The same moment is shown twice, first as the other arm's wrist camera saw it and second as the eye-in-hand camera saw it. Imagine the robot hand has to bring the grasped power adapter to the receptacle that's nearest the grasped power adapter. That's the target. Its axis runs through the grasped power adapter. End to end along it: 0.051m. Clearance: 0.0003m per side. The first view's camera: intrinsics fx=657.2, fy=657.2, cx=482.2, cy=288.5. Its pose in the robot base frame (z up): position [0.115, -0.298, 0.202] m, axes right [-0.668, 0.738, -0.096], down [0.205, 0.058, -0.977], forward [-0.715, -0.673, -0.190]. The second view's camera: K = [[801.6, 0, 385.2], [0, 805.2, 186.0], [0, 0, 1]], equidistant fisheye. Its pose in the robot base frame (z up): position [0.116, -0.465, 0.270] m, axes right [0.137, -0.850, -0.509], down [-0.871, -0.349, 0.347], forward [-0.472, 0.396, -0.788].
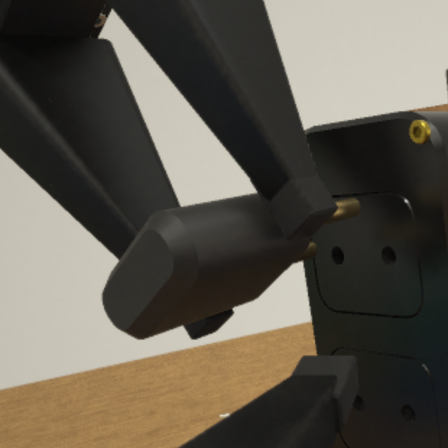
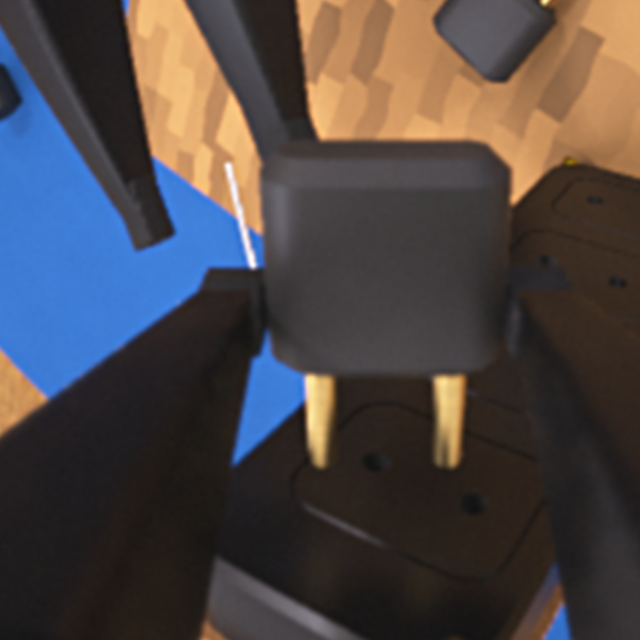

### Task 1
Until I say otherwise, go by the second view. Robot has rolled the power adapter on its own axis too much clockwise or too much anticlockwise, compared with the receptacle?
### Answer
anticlockwise
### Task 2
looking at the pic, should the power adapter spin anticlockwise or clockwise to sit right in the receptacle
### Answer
clockwise
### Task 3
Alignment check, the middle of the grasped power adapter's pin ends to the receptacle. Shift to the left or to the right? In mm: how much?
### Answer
Right, 7 mm
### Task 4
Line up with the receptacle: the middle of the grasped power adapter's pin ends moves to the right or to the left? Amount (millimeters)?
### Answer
Right, 7 mm
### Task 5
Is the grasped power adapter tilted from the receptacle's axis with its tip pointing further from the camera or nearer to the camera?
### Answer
Nearer
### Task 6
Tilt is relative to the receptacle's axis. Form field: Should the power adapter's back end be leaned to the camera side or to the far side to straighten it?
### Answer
The back end should be leaned 5.1° to the camera side.
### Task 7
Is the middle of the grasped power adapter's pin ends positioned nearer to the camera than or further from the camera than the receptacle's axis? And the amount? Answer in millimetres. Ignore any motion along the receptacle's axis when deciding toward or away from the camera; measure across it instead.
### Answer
Nearer, 6 mm
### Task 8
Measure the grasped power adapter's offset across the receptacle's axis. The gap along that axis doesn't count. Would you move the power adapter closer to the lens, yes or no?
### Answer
No
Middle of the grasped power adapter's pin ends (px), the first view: (332, 228)
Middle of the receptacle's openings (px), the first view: (362, 255)
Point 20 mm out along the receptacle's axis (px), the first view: (300, 270)
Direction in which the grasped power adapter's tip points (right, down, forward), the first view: [0.51, -0.27, 0.82]
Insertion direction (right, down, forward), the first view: [0.59, -0.21, 0.78]
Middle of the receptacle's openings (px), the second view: (423, 483)
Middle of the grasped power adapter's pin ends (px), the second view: (385, 460)
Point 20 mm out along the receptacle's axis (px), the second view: (433, 395)
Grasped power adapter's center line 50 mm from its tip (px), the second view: (385, 152)
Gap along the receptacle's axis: 11 mm
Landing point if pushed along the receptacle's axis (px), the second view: (382, 507)
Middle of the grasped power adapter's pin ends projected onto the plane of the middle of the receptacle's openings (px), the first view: (366, 222)
